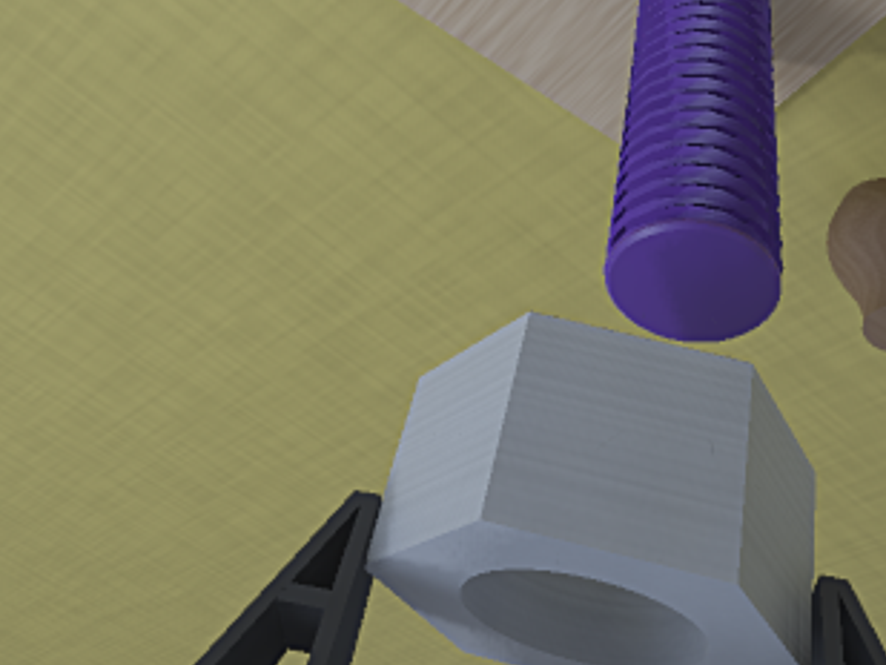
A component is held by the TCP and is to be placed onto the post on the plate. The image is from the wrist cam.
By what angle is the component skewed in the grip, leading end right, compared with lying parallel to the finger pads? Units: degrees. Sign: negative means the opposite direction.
2

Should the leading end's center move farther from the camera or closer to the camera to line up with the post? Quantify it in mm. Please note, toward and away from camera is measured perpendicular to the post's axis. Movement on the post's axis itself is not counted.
5.5 mm farther

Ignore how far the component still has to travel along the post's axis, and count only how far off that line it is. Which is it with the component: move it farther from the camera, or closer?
Move it farther from the camera, 5.5 mm.

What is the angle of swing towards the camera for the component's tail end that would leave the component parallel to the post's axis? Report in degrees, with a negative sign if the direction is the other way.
9

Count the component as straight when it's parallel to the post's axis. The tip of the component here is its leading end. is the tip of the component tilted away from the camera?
no

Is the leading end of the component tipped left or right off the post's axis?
right

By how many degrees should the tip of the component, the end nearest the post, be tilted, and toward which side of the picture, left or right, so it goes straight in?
3° to the left
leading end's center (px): (614, 421)
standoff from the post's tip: 24.6 mm
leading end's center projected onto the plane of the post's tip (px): (632, 253)
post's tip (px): (691, 288)
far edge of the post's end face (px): (686, 342)
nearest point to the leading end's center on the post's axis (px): (684, 460)

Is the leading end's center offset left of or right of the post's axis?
left
